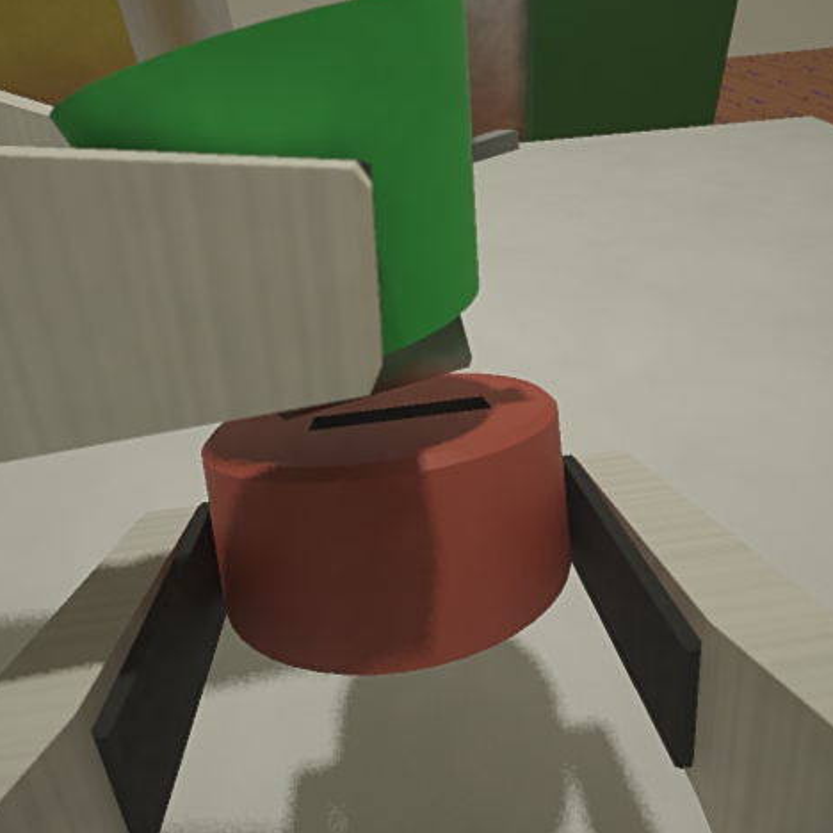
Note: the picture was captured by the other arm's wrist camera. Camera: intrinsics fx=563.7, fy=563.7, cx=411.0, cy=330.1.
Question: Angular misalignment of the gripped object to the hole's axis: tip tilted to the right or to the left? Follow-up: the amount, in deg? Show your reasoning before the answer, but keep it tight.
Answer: Tip at [376, 382]
30 mm back along its center line: [287, 125]
If it were straight, that would be at [344, 123]
The difference has a component of 52.6 px to the left
At about 9.4 px/mm, that's 52.6 / 9.4 = 5.6 mm
Its back end leans asin(5.6 / 30) = 11° that way, so its tip points to the right
Answer: 11° right

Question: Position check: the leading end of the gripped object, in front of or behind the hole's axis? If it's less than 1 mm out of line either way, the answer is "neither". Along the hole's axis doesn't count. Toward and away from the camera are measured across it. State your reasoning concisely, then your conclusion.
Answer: Tip at [376, 382], hole at [399, 412]
Gap along the axis ≈ 6.1 mm
Pushed straight in, it lands at [382, 432]
Its miss has a component of 17.0 px toward the viewer
Scale that way ≈ 2.07 px/mm
Offset = 17.0 / 2.07 = 8.2 mm
Answer: in front

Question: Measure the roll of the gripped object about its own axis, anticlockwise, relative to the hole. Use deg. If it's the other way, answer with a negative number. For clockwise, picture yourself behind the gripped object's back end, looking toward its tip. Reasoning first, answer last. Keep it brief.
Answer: Across its tip, its midline runs from [288, 408] to [465, 356]
Matched to the hole, that would run from [288, 409] to [465, 355]
So it's rolled about 2° clockwise
Answer: -2

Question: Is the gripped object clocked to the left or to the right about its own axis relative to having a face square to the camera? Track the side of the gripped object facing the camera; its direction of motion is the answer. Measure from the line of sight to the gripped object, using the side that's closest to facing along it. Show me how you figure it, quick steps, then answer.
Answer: Across its tip, its midline runs from [288, 408] to [465, 356]
Square to the camera, that would run from [287, 413] to [462, 352]
So it's rolled about 8° to the left
Answer: left

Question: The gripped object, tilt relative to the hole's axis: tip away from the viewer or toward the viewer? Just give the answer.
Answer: away

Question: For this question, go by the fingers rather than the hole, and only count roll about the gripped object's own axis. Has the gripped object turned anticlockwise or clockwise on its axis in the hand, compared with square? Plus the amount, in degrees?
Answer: 0°
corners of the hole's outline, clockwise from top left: [313, 417], [482, 395], [492, 408], [307, 431]
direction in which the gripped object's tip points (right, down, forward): [0.28, 0.89, 0.35]
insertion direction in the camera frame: [0.11, 0.99, 0.11]
